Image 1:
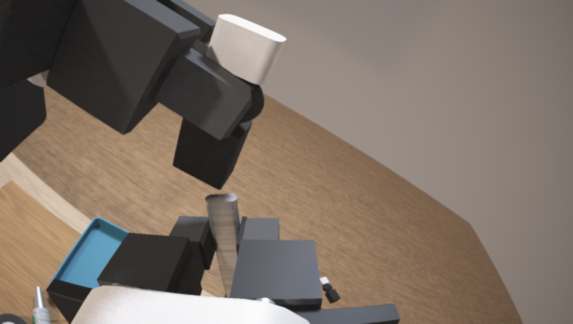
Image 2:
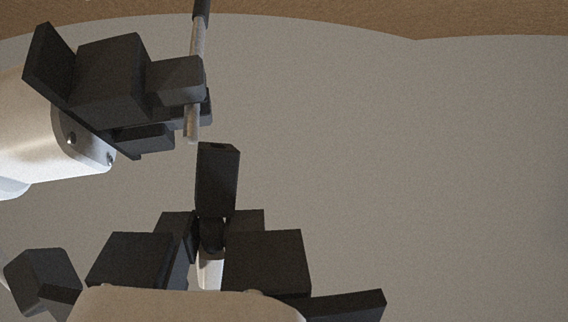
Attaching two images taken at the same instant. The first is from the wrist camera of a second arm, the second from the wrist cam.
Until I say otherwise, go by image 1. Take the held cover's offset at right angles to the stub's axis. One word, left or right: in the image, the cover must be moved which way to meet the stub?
right

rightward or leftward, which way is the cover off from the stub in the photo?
leftward

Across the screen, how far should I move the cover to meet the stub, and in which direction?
4.5 mm to the right

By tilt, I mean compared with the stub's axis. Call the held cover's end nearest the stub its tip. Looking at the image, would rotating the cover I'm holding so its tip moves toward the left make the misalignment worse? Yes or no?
Yes

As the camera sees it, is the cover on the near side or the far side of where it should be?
the far side

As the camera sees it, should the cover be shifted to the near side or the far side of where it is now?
the near side

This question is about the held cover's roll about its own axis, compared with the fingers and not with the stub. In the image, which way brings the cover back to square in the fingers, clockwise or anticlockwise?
anticlockwise

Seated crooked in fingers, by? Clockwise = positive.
+15°

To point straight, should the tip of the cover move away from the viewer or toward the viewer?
toward

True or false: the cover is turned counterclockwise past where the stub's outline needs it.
False
